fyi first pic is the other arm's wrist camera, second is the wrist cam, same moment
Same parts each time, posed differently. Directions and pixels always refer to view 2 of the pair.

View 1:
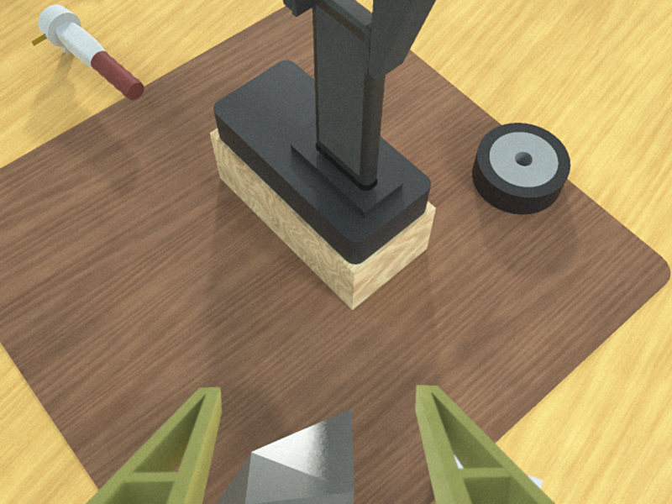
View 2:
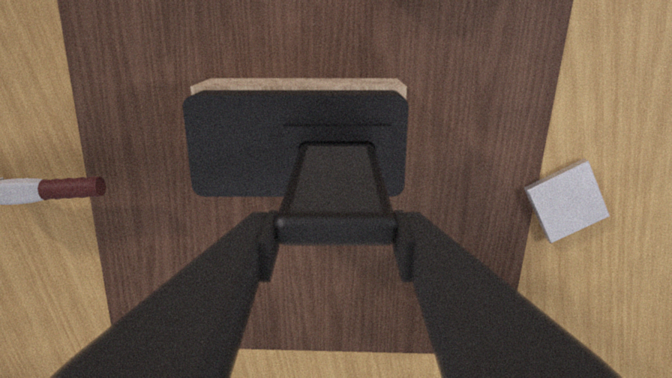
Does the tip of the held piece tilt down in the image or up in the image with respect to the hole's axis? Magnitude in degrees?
0°
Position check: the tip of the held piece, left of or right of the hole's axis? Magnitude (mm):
0.0 mm
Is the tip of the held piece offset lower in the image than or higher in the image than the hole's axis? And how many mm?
0.0 mm
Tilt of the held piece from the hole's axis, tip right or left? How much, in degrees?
0°
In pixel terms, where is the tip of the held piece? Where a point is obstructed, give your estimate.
(337, 152)
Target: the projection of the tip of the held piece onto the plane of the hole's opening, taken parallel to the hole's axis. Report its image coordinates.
(337, 151)

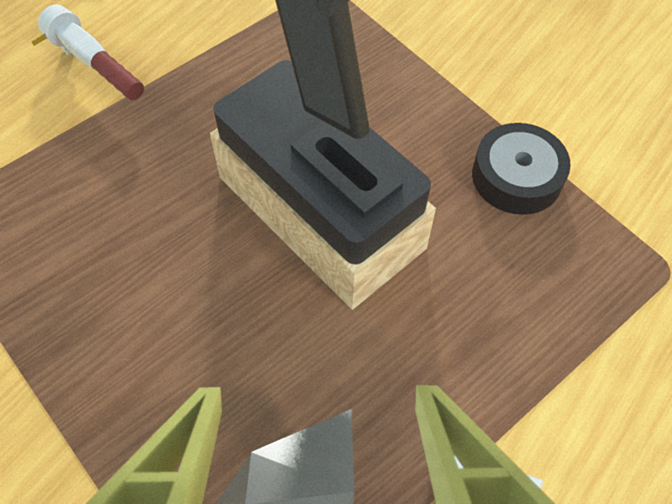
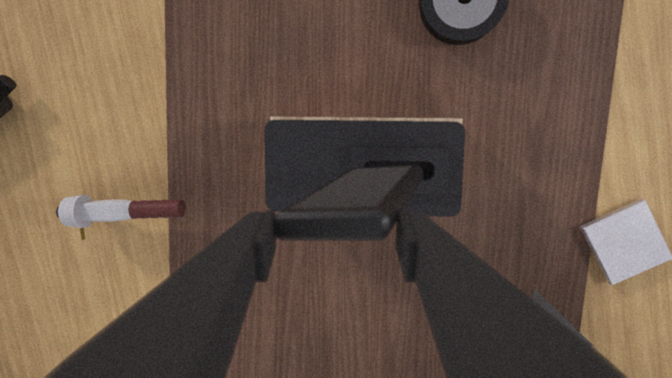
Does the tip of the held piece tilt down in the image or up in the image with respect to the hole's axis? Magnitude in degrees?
Up, 3°
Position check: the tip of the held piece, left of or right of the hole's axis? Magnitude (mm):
Left, 6.1 mm
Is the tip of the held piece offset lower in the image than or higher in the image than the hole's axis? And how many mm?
Higher, 0.3 mm
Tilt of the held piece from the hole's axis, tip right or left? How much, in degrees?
Right, 11°
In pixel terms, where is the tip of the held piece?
(385, 175)
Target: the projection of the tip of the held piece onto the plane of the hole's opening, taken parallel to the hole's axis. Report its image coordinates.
(385, 169)

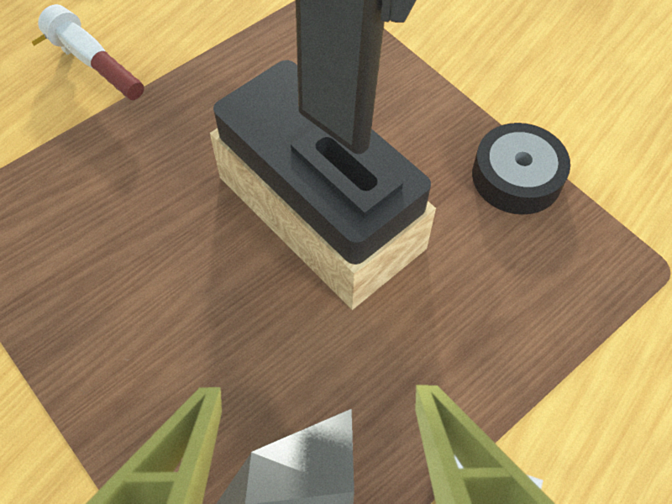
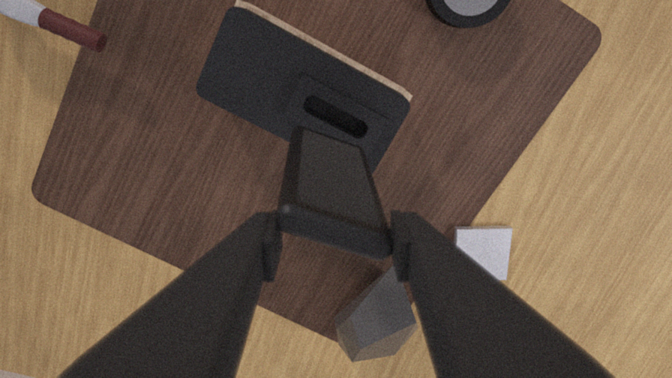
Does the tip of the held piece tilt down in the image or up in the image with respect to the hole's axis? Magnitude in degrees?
Up, 3°
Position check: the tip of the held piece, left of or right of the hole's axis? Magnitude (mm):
Left, 3.2 mm
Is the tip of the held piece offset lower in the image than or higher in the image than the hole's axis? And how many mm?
Lower, 5.9 mm
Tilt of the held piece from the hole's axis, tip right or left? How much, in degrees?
Left, 3°
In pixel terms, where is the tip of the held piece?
(327, 144)
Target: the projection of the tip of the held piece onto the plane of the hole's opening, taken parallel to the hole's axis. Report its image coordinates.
(328, 130)

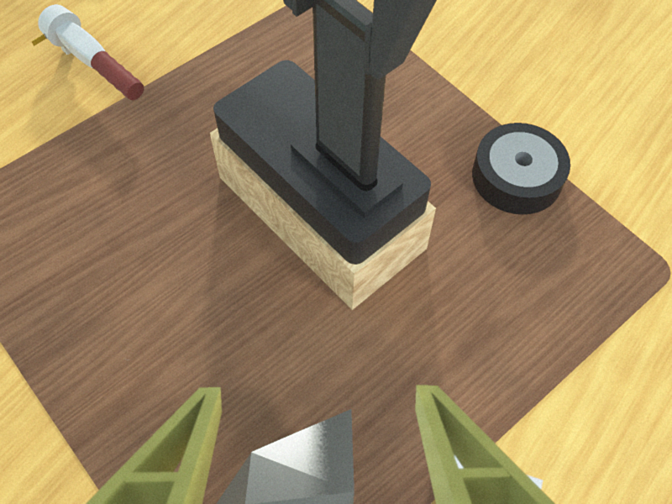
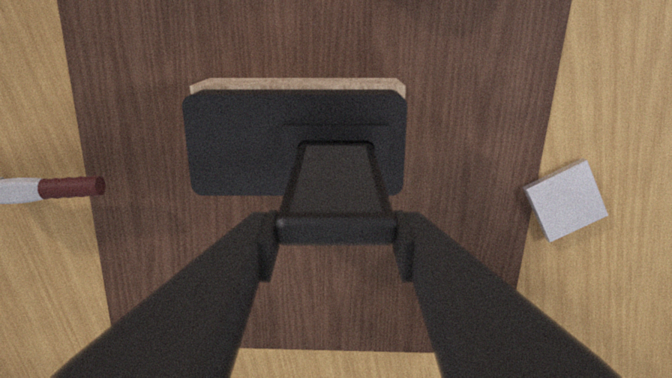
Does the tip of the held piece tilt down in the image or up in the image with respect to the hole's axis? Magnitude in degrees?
0°
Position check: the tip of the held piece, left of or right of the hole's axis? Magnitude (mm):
0.0 mm
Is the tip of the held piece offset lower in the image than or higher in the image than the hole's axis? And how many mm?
0.0 mm
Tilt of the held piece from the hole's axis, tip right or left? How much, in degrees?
0°
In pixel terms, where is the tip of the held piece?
(335, 151)
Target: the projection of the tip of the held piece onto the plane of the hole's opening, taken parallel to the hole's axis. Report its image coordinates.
(335, 150)
